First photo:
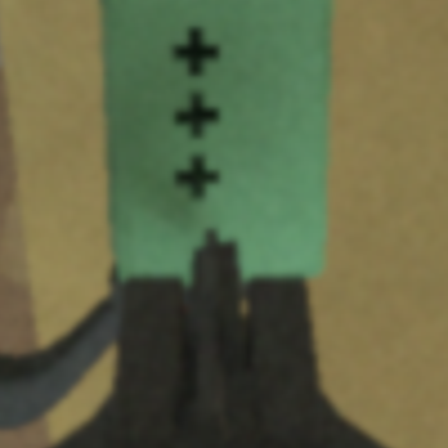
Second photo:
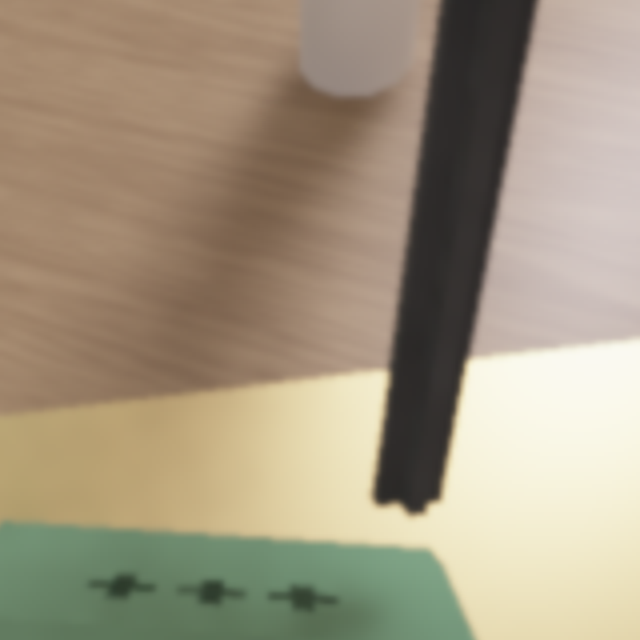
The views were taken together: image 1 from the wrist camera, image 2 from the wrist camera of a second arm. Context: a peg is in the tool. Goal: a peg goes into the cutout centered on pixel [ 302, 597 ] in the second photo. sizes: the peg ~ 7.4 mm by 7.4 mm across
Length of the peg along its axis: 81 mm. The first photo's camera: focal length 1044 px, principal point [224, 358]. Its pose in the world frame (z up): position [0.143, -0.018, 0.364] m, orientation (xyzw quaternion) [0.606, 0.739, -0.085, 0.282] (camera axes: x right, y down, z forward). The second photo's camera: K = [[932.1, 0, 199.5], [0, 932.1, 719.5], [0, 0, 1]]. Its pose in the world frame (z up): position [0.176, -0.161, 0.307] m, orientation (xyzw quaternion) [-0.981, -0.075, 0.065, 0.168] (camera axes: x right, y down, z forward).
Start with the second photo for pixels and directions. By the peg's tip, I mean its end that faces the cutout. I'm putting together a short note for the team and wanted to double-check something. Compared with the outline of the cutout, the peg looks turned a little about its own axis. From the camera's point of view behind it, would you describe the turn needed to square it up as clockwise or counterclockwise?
Clockwise

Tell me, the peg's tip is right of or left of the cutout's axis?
right

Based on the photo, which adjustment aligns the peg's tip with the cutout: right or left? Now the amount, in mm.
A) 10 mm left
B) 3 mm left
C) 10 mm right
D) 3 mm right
A

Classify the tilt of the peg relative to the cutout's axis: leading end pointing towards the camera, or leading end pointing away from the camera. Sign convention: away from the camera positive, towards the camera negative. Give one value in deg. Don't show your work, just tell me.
10

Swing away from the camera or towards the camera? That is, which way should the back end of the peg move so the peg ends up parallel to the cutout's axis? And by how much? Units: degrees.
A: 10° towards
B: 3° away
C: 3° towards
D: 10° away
D

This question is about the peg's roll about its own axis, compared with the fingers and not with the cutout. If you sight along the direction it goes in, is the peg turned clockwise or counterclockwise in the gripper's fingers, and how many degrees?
Counterclockwise, 14 degrees

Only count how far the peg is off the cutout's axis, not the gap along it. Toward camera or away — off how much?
2 mm away from the camera.

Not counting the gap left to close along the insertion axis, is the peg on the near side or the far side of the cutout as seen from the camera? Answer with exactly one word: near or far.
far

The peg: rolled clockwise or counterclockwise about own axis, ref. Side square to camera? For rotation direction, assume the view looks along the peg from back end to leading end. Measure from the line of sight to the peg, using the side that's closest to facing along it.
counterclockwise

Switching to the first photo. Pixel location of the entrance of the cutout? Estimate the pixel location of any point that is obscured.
[197, 177]

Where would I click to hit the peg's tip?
[215, 249]

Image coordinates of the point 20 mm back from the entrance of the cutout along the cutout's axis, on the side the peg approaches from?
[218, 199]

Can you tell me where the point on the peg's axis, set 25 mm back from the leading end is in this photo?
[216, 290]

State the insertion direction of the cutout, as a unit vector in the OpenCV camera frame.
[-0.18, -0.33, 0.93]

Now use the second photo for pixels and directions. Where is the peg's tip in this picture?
[405, 501]

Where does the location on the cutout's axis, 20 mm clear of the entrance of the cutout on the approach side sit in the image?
[319, 414]

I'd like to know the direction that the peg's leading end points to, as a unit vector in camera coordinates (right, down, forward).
[-0.02, 0.78, 0.62]

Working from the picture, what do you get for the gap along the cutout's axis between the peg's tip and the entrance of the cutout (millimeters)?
11

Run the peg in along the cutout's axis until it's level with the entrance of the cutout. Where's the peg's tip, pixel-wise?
[391, 599]

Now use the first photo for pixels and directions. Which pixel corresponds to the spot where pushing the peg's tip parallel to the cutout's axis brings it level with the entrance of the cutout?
[204, 235]

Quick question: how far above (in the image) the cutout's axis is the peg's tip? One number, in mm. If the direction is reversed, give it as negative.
-10

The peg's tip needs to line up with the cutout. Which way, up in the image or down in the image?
up
